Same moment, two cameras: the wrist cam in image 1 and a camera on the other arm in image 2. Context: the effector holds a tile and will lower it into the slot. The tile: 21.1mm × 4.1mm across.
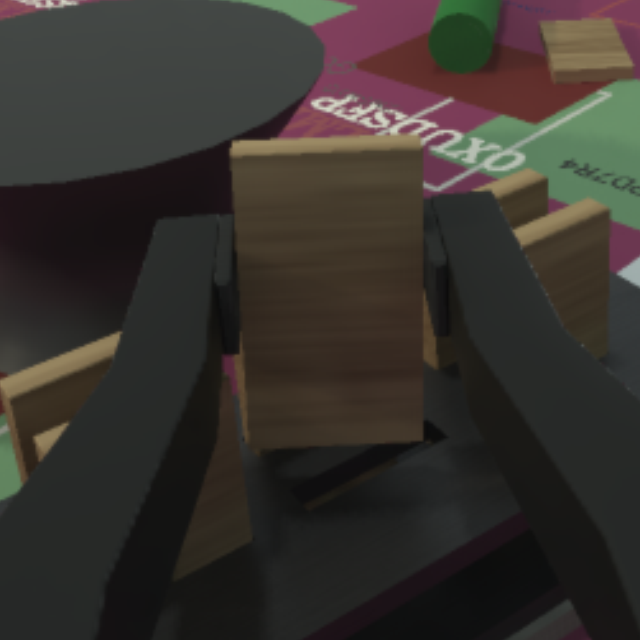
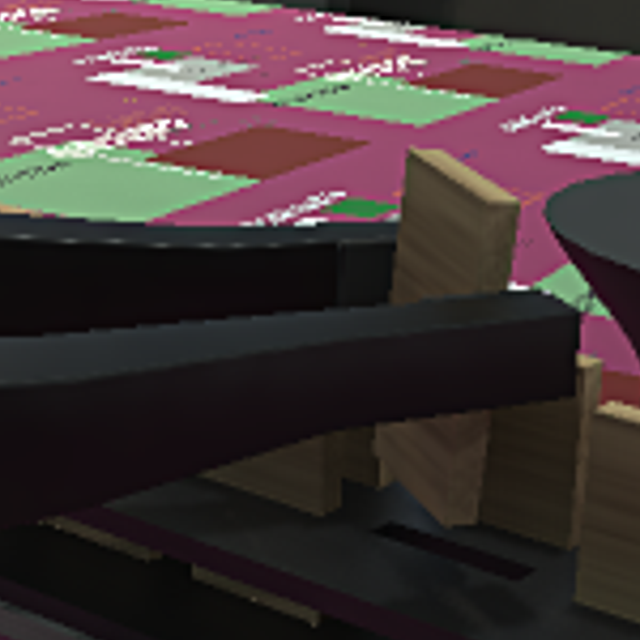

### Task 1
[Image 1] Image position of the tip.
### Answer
(335, 436)

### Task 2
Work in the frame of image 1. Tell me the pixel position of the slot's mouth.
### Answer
(370, 462)

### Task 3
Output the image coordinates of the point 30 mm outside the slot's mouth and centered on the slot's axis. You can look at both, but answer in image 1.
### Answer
(354, 258)

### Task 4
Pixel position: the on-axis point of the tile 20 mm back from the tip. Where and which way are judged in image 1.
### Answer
(331, 292)

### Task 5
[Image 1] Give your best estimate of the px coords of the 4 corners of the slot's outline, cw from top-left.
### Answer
(288, 489), (427, 418), (448, 437), (308, 511)

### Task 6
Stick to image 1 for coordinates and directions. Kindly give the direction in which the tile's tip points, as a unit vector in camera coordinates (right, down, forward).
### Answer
[0.03, 0.94, 0.34]

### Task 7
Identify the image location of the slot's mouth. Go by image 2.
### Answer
(452, 550)

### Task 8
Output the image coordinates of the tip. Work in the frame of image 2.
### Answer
(422, 488)

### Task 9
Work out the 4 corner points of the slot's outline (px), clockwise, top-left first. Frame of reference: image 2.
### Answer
(368, 532), (391, 520), (538, 569), (517, 582)

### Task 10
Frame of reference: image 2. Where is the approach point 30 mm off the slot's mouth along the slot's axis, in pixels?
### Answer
(467, 310)

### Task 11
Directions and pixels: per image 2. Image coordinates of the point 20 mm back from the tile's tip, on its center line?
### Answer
(442, 331)

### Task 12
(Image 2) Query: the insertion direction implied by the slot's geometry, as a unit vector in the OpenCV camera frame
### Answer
[-0.08, 0.92, 0.39]

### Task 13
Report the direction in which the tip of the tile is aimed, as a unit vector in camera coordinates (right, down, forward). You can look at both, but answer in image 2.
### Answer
[-0.14, 0.90, 0.40]

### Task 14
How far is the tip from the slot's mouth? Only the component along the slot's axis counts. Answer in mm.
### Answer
6.8 mm

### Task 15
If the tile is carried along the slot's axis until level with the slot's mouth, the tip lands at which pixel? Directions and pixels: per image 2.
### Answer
(419, 540)

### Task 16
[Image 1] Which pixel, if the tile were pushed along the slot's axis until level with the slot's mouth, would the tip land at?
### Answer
(340, 479)

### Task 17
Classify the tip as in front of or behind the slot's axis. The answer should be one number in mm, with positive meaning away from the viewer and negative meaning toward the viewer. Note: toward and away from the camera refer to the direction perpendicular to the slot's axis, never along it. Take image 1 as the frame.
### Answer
-2.5

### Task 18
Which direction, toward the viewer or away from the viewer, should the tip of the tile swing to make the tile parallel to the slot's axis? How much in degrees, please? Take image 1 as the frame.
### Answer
2.8° away

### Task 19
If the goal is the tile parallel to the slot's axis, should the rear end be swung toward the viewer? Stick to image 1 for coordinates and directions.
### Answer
yes

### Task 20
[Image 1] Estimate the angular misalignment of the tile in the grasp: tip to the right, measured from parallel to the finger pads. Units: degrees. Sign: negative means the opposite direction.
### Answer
-2.8

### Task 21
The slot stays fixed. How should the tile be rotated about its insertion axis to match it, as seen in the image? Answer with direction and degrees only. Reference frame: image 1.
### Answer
counterclockwise 30.4 degrees

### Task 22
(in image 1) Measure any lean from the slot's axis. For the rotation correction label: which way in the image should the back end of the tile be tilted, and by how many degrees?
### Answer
Left, 3.0°

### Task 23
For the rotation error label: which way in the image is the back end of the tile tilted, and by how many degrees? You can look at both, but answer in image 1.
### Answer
Right, 3.0°

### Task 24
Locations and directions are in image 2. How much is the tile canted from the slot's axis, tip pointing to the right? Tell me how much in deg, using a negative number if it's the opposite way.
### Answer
-3.8
